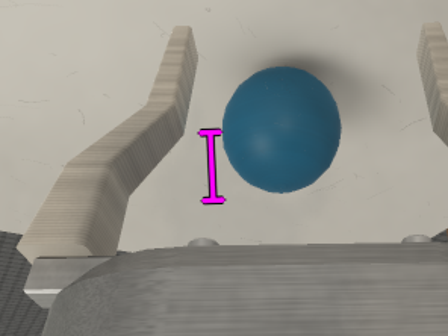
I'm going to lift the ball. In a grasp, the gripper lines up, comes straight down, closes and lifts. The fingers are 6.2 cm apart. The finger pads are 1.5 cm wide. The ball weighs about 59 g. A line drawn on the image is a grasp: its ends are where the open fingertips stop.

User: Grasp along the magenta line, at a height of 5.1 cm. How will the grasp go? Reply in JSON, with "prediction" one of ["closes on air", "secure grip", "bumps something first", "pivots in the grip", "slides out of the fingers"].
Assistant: {"prediction": "closes on air"}
